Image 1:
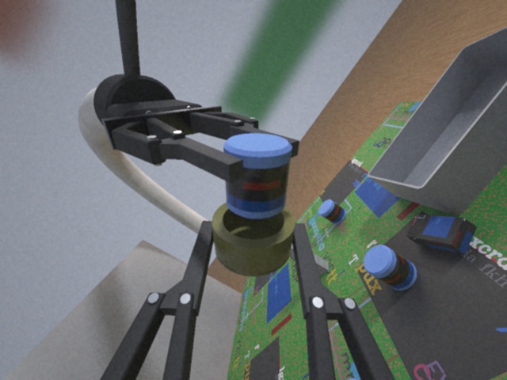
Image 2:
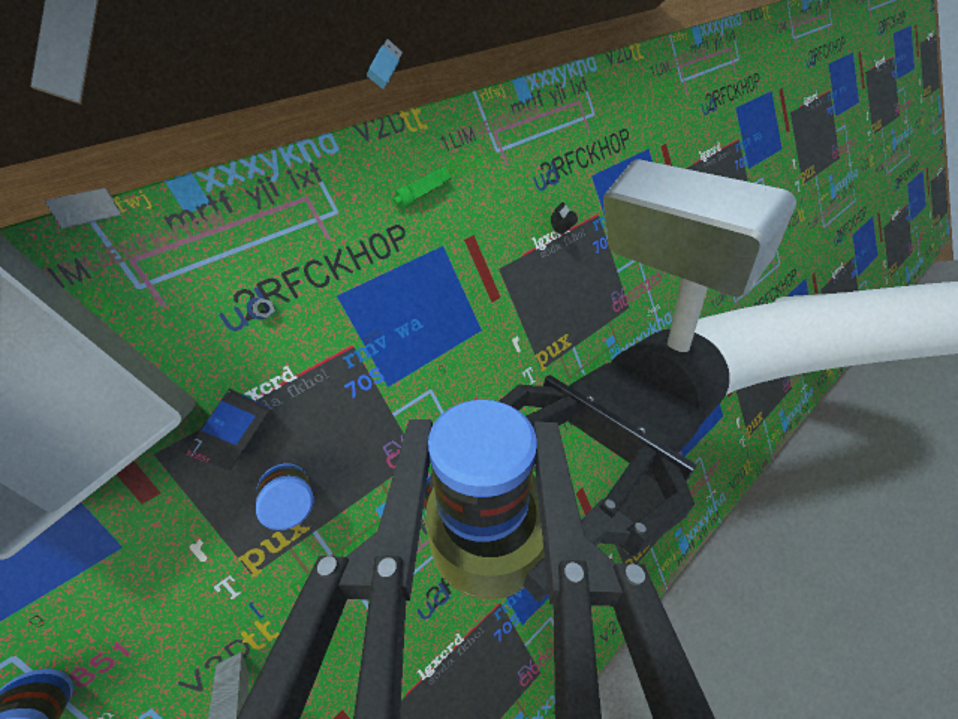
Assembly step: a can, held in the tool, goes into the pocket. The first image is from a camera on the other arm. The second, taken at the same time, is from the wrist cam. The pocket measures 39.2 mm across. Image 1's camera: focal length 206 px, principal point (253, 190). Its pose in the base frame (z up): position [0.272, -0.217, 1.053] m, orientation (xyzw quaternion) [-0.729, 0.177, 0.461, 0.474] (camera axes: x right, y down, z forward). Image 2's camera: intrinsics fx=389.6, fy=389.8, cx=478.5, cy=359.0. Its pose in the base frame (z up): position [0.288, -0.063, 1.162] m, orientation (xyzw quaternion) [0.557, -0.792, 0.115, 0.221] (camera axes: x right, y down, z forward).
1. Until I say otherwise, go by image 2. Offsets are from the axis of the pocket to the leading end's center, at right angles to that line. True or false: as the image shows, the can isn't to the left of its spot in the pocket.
False
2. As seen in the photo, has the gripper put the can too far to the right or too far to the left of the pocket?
It has put it too far to the left.
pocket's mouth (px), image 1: (253, 217)
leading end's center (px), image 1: (255, 203)
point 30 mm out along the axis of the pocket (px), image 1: (254, 175)
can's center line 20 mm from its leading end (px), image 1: (256, 173)
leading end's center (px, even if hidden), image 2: (482, 498)
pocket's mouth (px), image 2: (489, 509)
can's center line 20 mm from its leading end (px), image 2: (482, 468)
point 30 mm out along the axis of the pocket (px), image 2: (490, 465)
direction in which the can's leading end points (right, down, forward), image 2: [0.01, 0.77, 0.64]
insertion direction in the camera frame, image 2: [0.00, 0.77, 0.64]
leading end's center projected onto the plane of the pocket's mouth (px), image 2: (482, 511)
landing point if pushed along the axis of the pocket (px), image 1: (255, 215)
